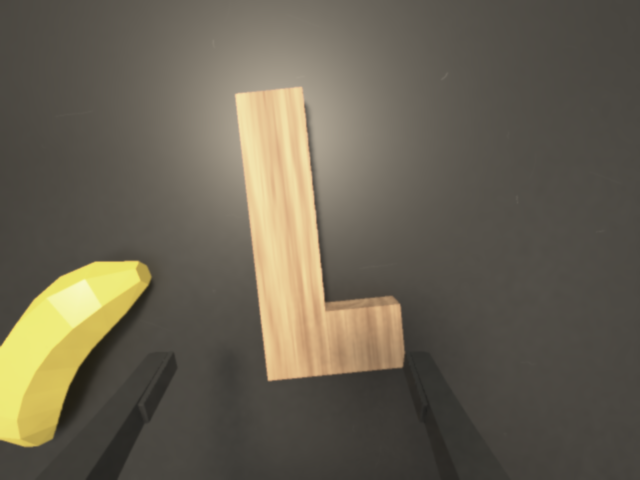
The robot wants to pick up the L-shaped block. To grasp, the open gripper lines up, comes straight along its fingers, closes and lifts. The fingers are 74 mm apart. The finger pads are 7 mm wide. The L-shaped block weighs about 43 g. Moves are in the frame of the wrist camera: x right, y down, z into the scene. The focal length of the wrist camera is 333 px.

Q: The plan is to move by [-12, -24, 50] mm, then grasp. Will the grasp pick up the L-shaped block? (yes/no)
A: yes
